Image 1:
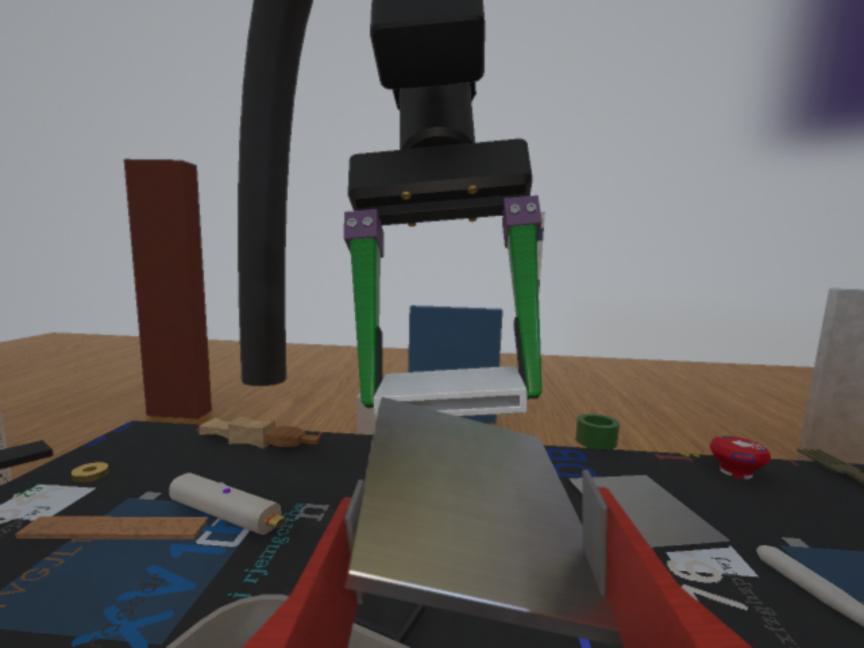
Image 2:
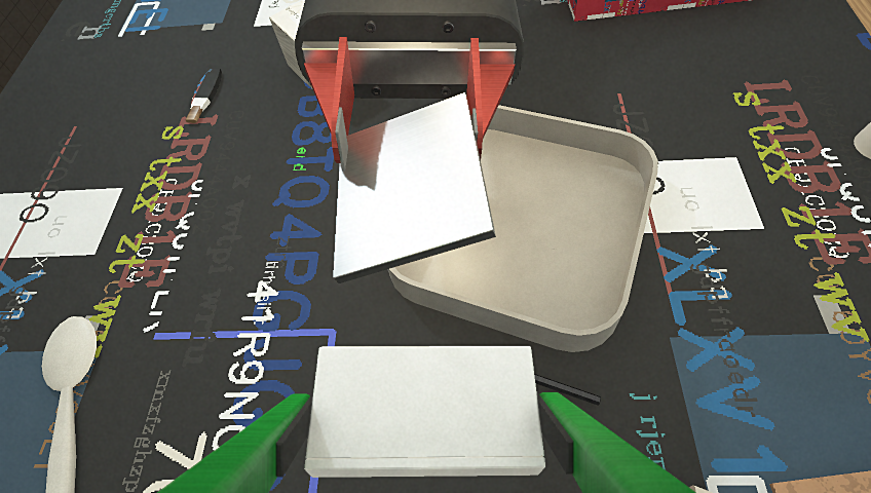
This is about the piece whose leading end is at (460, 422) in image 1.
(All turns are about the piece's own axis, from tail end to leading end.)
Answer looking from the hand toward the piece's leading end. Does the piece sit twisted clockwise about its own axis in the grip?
Yes
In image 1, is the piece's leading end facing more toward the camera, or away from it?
Away
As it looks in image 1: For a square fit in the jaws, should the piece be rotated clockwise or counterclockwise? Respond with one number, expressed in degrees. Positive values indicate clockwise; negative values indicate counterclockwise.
-21
